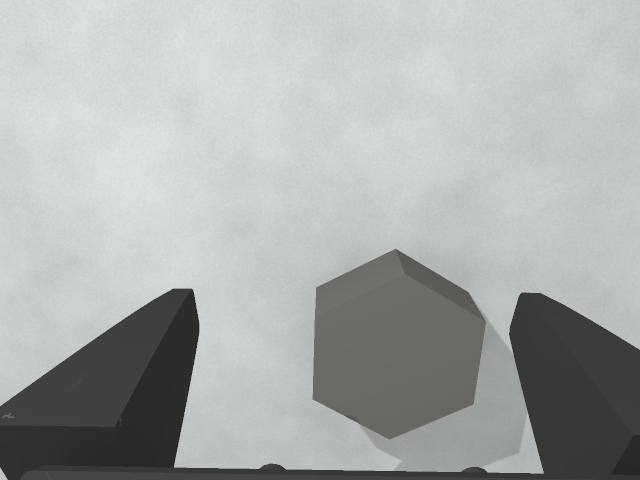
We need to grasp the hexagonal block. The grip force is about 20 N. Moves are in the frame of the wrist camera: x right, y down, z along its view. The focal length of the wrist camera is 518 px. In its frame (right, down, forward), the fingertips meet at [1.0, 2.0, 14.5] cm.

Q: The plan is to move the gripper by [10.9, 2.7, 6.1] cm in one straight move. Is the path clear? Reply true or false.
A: false

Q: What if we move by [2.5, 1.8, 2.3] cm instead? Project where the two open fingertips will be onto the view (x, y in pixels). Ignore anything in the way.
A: [289, 353] and [563, 357]

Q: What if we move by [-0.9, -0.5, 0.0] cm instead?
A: [164, 290] and [481, 294]
